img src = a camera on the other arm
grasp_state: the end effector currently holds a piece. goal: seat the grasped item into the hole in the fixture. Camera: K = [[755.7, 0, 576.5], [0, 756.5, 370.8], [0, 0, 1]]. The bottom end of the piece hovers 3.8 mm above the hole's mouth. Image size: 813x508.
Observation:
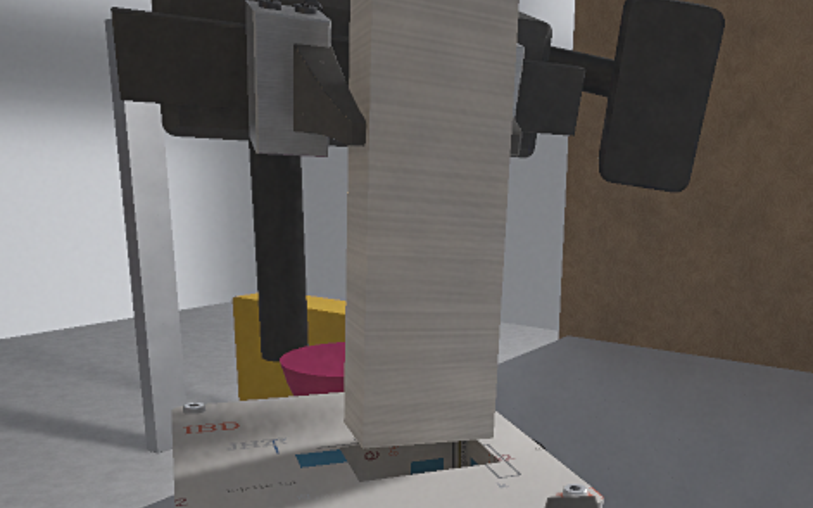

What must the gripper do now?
Tilt the piece's top 2° nearer to the camera, pivoting on its tip. Shift the piece 6.7 mm nearer to the camera. Then guide it straight in.
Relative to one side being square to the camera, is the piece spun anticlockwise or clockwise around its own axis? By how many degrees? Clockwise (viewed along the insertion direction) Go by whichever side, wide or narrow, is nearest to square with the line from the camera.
Anticlockwise, 17°
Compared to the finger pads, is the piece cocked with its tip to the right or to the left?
Left
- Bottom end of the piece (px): (418, 430)
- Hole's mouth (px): (419, 454)
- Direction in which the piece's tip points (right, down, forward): [-0.08, 0.97, 0.21]
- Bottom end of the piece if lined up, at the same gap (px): (419, 439)
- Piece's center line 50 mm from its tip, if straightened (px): (418, 224)
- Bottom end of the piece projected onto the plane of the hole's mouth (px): (418, 444)
